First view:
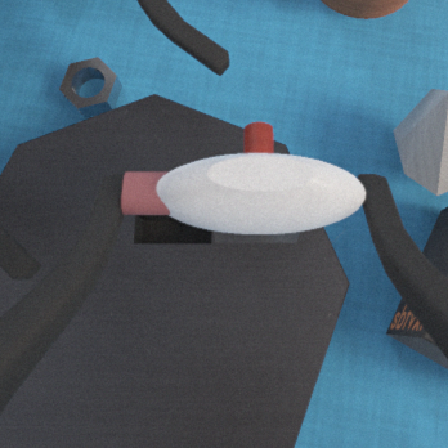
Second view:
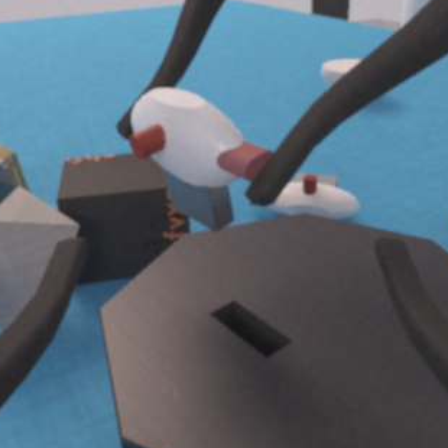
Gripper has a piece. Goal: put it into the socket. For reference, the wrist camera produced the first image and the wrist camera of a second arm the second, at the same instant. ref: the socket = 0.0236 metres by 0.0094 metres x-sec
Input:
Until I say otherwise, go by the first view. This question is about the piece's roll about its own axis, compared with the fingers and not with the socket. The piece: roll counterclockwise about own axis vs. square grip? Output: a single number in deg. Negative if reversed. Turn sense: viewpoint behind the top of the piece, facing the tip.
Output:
0
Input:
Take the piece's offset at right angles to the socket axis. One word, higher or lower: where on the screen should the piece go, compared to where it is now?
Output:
higher
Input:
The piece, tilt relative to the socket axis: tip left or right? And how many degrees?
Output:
Left, 1°
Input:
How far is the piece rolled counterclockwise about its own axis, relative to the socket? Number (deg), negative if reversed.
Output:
0
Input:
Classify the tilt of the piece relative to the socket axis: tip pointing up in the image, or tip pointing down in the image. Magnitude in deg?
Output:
Down, 9°
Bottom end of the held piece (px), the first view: (255, 230)
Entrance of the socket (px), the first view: (173, 228)
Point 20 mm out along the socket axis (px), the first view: (163, 216)
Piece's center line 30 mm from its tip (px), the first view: (259, 185)
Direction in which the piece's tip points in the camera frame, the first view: [-0.01, 0.47, 0.88]
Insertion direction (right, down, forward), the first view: [0.00, 0.32, 0.95]
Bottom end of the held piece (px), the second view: (202, 214)
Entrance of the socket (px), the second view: (249, 327)
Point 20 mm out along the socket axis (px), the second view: (249, 265)
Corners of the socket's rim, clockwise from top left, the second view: (209, 313), (234, 300), (293, 341), (267, 358)
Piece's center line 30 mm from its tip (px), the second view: (181, 119)
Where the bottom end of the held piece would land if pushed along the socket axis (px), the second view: (206, 281)
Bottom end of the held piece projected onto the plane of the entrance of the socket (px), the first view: (254, 242)
